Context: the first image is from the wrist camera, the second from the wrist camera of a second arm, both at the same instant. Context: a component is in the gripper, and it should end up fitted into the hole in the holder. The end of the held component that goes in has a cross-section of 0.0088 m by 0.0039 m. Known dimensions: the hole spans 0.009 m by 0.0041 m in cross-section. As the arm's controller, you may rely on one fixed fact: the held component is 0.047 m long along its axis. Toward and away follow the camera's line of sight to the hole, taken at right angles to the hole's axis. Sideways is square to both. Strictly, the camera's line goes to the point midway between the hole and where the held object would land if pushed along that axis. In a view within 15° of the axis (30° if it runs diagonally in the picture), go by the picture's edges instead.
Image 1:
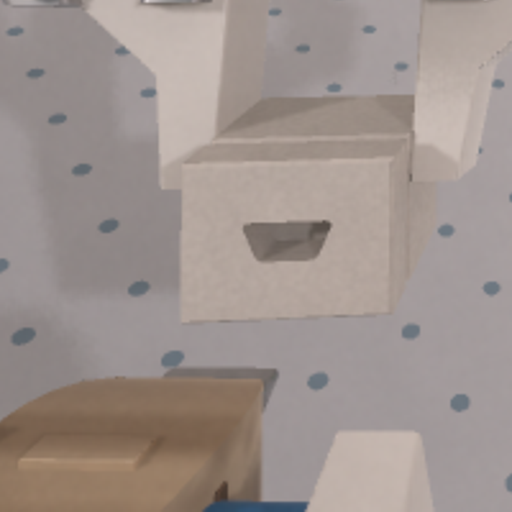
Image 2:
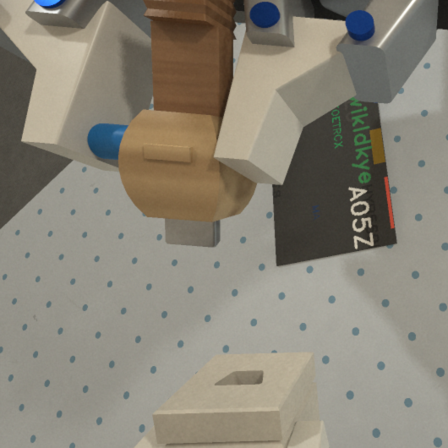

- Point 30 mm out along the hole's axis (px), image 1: (143,423)
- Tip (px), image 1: (225,391)
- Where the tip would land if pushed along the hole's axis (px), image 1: (334,234)

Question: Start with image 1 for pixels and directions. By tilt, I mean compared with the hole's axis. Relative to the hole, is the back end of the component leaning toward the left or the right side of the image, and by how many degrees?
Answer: Toward the left side, 6 degrees

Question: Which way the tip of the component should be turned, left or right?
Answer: It should be turned to the left.
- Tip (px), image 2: (197,242)
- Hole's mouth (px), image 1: (287,241)
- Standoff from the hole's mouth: 27 mm
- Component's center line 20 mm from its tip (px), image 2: (195,130)
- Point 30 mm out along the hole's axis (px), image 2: (224,227)
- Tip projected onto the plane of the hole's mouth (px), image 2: (216,380)
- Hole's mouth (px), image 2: (243,377)

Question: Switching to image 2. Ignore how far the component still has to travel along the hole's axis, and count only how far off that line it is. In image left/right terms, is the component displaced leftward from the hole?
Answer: Yes

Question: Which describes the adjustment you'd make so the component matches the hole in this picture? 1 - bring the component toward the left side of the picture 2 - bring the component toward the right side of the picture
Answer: 2
